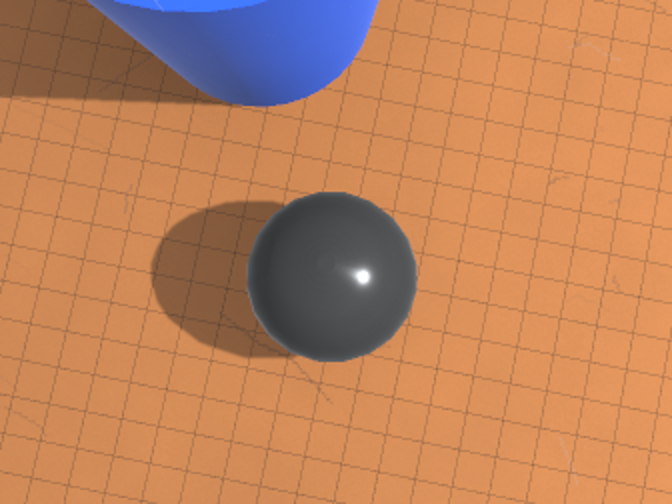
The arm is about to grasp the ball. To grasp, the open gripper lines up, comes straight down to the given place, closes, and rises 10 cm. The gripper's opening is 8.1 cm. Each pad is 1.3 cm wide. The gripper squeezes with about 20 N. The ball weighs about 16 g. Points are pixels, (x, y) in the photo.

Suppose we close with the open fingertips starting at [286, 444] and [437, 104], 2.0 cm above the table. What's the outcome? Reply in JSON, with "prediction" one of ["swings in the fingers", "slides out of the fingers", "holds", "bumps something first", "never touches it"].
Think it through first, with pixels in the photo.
Way in: clear.
The fingers overlap it by 1.7 cm from their tips.
Width at the pads: 3.6 cm
Once gripped, the pads press on it about 10° from head-on.
Weight: about 16 g
Center of mass: [332, 277], 0.6 cm horizontally from the middle of where it's gripped
The pads can hold that.
Answer: {"prediction": "holds"}
